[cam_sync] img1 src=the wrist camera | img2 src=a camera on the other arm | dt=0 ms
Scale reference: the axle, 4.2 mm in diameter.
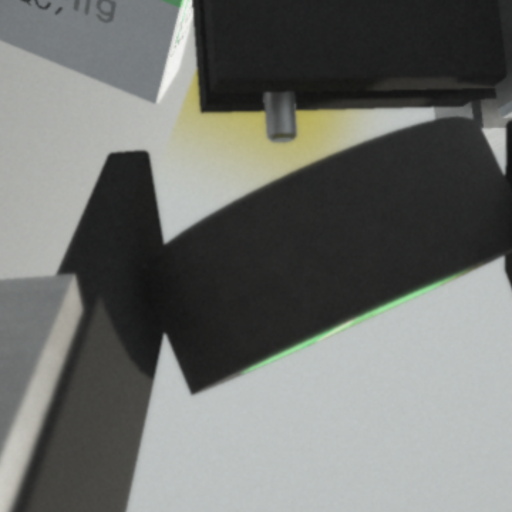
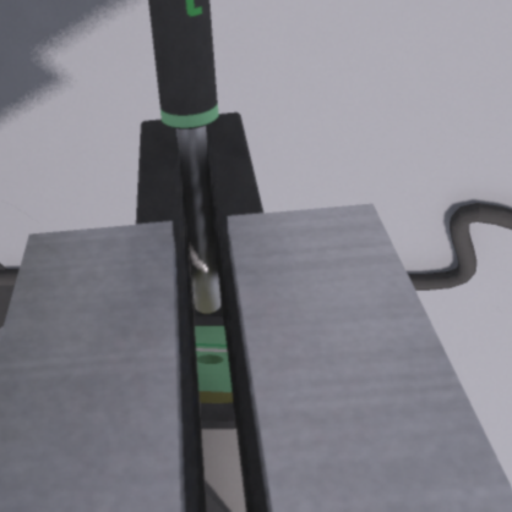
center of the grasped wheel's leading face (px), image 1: (308, 199)
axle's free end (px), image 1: (282, 140)
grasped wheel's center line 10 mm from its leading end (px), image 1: (340, 268)
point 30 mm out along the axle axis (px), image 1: (298, 367)
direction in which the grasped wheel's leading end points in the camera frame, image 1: [-0.41, -0.90, 0.16]
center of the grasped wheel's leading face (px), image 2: (209, 359)
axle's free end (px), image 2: (207, 307)
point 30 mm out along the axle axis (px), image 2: (220, 443)
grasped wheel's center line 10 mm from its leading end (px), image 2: (209, 417)
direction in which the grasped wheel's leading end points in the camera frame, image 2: [0.00, -0.99, -0.14]
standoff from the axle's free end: 8.2 mm
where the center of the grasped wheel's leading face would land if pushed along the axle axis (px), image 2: (206, 319)
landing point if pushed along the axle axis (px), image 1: (304, 139)

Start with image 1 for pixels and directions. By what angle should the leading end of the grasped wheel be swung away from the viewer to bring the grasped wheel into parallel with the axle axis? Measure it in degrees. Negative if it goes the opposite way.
0

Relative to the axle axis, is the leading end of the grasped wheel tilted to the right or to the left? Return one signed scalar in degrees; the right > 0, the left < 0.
-20

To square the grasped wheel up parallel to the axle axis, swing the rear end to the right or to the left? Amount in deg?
20 degrees left
